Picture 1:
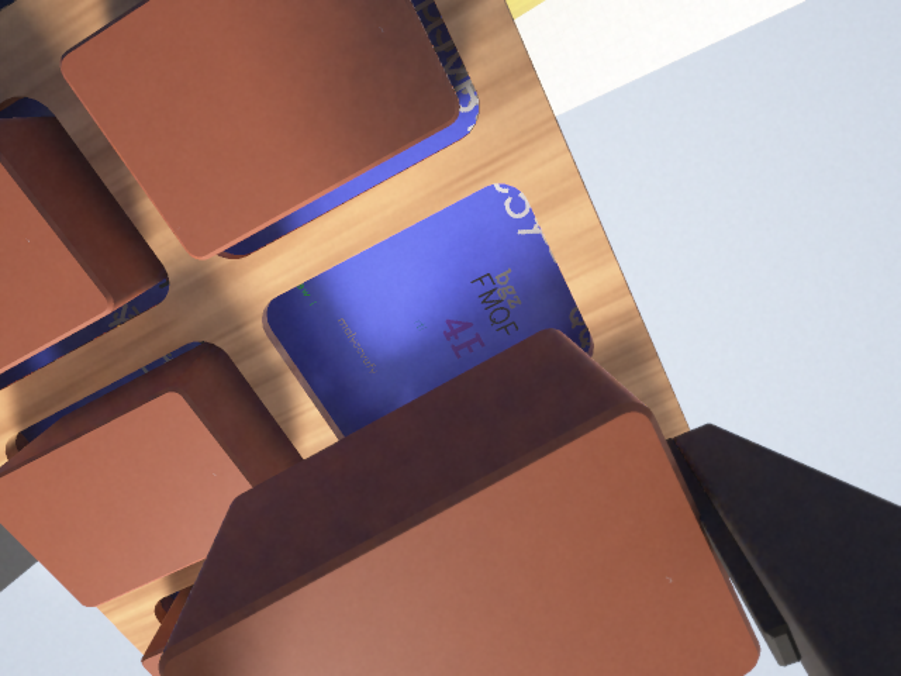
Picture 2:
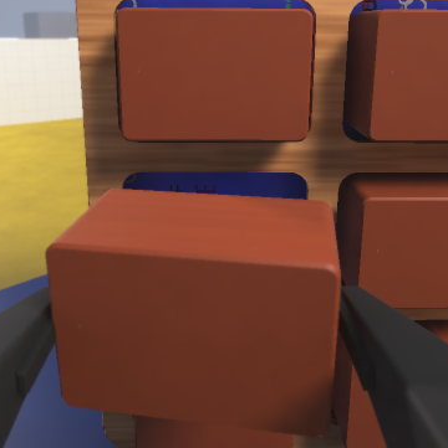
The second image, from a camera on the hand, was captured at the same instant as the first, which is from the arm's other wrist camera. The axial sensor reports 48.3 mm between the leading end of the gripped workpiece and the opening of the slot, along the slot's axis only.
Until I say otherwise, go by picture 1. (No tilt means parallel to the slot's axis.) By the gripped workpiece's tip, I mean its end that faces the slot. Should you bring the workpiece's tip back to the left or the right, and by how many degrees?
The right, 7°
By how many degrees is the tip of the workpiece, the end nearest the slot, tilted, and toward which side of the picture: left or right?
7° to the left
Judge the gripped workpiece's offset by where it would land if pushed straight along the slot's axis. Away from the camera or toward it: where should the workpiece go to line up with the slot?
Toward it
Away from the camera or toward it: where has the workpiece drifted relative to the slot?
Away from it
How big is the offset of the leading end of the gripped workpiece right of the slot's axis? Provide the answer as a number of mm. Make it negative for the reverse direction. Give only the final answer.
6.4
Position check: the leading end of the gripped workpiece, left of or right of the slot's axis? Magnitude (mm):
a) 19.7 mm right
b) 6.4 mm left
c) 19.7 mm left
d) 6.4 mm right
d
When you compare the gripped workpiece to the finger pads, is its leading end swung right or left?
Left
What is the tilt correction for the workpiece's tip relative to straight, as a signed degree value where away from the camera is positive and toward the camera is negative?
-7°
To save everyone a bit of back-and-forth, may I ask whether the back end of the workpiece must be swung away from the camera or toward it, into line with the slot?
Away
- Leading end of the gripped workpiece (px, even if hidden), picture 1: (450, 511)
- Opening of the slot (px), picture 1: (429, 336)
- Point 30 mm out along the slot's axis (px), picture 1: (421, 396)
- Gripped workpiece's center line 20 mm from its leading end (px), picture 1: (467, 592)
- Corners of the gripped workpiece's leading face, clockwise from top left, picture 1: (230, 503), (554, 326), (649, 517), (358, 673)
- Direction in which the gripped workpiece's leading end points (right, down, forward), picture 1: [-0.13, -0.26, 0.96]
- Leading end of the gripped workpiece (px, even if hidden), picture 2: (215, 264)
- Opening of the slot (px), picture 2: (215, 235)
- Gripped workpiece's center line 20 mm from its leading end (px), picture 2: (200, 308)
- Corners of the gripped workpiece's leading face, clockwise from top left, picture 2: (107, 189), (329, 202), (320, 338), (116, 318)
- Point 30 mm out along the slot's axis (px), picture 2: (214, 275)
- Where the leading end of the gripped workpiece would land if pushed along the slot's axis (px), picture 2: (216, 202)
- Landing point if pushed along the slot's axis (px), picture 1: (453, 381)
